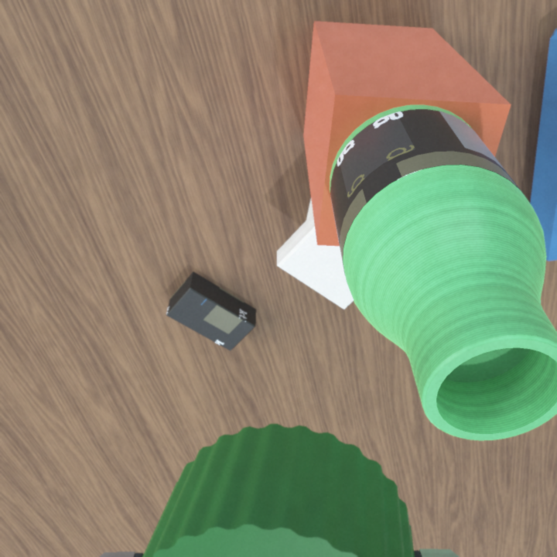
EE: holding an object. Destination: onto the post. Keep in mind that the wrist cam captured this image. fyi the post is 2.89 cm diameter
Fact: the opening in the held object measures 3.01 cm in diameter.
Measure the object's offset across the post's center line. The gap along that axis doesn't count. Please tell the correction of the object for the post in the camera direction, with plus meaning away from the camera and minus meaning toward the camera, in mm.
+13.0 mm
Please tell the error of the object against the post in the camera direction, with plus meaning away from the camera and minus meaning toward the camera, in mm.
-13.0 mm
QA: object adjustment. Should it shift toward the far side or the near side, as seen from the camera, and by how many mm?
Far side, 13.0 mm
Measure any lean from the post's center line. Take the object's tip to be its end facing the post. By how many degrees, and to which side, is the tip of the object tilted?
3° to the right
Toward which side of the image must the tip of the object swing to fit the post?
Left
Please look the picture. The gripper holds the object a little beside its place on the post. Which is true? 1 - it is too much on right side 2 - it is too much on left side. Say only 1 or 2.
2
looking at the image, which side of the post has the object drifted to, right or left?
left
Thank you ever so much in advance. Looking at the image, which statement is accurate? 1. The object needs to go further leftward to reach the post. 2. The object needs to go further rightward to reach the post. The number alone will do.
2
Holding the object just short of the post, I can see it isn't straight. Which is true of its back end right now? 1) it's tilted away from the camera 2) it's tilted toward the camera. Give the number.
2
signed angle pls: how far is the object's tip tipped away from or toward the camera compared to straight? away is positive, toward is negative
+19°
